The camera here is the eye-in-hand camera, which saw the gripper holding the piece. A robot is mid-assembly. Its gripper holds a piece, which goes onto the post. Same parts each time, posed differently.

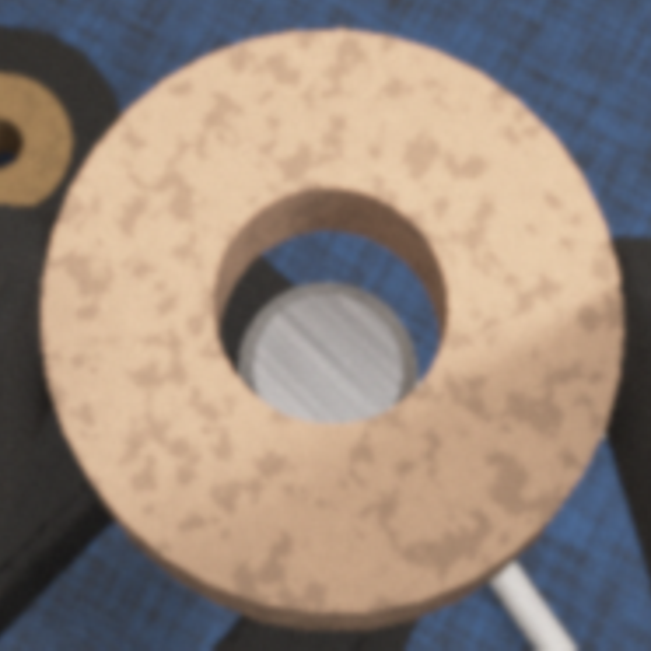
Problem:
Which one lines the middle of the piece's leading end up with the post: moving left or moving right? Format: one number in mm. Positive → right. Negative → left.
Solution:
0

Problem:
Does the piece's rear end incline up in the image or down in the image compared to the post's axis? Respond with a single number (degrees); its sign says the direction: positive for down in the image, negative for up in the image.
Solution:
0

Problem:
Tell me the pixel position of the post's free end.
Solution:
[327, 368]

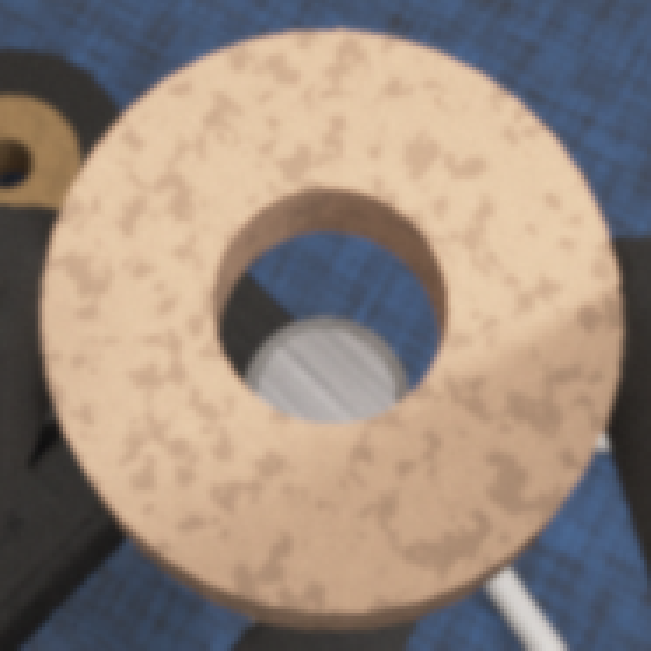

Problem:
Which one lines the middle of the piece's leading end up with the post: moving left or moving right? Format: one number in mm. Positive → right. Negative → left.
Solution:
0

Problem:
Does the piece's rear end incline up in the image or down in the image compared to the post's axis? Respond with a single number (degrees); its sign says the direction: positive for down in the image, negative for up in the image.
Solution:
0

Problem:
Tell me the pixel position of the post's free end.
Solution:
[326, 398]

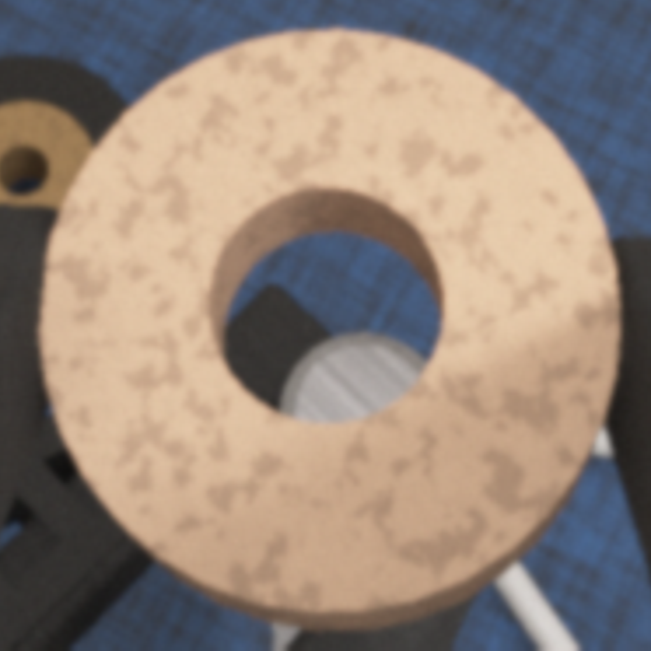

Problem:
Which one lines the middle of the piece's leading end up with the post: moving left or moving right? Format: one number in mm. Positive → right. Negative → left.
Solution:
2

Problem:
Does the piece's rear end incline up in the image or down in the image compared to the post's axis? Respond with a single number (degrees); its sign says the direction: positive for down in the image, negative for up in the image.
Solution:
0

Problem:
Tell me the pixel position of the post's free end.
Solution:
[364, 415]

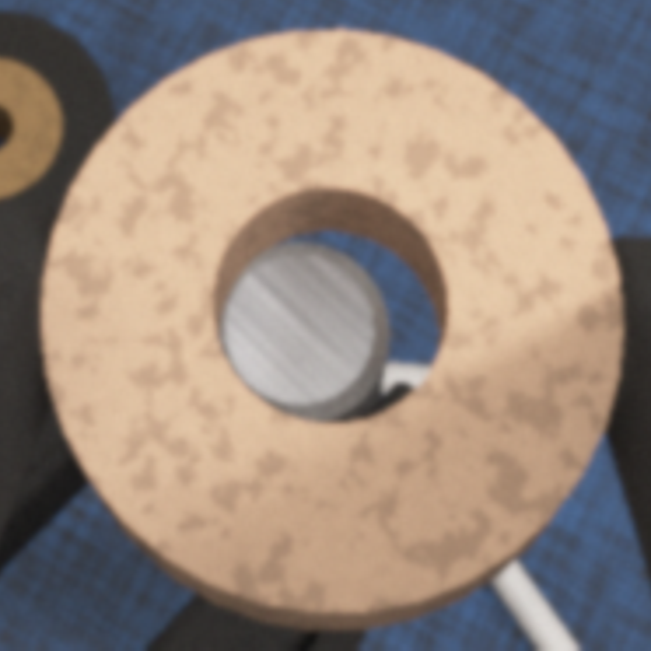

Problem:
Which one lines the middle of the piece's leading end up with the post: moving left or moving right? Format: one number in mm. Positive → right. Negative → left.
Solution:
-2

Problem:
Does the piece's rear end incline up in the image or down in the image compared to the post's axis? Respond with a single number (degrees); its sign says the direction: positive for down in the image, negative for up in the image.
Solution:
0

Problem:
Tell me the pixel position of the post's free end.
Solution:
[299, 327]
